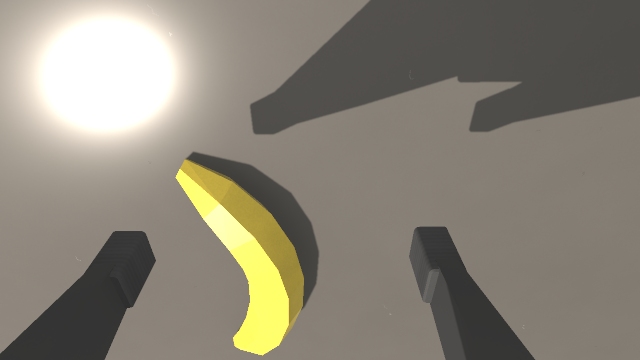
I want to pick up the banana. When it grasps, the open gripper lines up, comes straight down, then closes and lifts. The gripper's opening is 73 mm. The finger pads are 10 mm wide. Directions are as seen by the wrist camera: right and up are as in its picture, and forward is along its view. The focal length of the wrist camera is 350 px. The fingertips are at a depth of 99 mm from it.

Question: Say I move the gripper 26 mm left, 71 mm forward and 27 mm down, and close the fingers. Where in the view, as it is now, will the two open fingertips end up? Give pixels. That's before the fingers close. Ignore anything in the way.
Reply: (168, 273) and (320, 271)

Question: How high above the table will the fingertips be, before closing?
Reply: 8 mm

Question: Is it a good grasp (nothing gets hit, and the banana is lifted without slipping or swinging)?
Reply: Yes.

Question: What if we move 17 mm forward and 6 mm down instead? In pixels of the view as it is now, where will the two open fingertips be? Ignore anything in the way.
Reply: (176, 255) and (397, 252)

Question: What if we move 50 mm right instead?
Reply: (328, 246) and (586, 242)

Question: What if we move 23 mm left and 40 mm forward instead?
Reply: (143, 227) and (327, 224)
